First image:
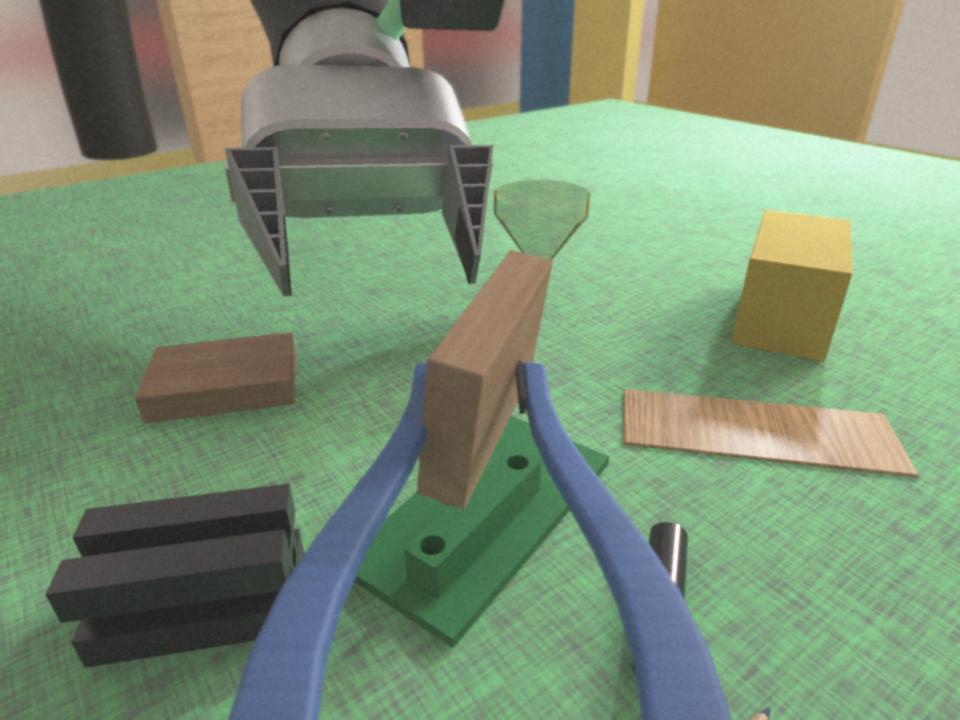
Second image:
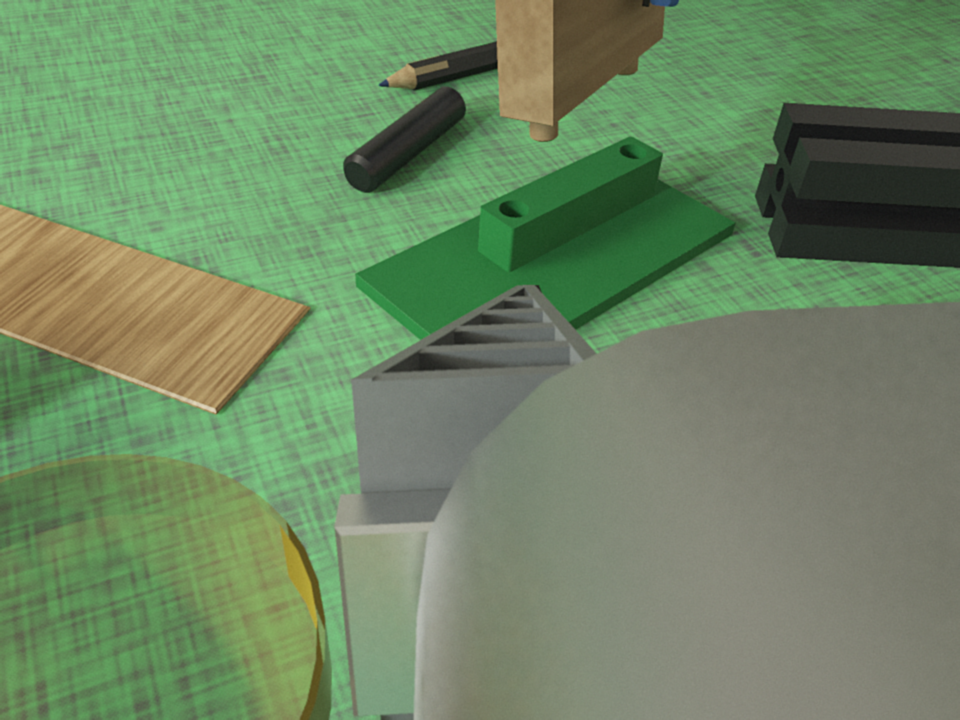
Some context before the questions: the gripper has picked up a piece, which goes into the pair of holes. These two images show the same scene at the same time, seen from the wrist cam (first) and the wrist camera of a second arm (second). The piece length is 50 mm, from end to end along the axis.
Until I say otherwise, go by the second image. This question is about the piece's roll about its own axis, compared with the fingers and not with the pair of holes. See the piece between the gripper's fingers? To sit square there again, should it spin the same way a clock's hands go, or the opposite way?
It should spin the opposite way to a clock's hands, by 20°.
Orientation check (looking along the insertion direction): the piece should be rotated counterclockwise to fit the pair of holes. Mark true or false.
False
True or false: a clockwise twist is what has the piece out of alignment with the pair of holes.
False
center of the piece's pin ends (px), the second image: [587, 102]
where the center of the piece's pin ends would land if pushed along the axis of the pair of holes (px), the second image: [576, 179]
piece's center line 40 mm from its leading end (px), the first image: [494, 334]
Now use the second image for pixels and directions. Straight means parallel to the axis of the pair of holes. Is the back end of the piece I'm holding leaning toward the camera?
No.
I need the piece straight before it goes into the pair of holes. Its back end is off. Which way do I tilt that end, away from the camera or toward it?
Toward the camera.
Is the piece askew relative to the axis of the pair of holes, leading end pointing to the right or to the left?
right
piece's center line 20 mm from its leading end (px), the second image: [589, 18]
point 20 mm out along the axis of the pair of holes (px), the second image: [586, 108]
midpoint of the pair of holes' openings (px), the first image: [478, 500]
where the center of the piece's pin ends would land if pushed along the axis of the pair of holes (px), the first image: [478, 499]
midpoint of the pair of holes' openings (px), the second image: [576, 178]
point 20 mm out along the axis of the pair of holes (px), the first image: [477, 450]
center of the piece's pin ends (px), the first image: [477, 445]
